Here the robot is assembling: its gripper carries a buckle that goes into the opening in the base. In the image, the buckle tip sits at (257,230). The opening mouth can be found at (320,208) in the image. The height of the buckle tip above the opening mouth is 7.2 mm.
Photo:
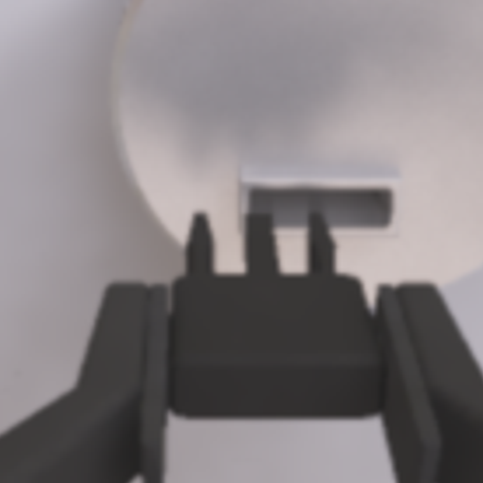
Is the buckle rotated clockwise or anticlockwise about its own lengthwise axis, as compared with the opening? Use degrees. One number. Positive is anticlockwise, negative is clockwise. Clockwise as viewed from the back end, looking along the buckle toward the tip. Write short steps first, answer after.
Across its tip, its midline runs from (193,230) to (321,230)
Matched to the opening, that would run from (193,230) to (321,230)
So it's rolled about 0°
So: 0
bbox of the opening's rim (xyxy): [247, 186, 393, 229]
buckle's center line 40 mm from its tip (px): (275,375)
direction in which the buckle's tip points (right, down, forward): [0.00, -0.37, 0.93]
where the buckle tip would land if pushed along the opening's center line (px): (254,210)
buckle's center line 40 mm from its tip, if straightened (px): (275,376)
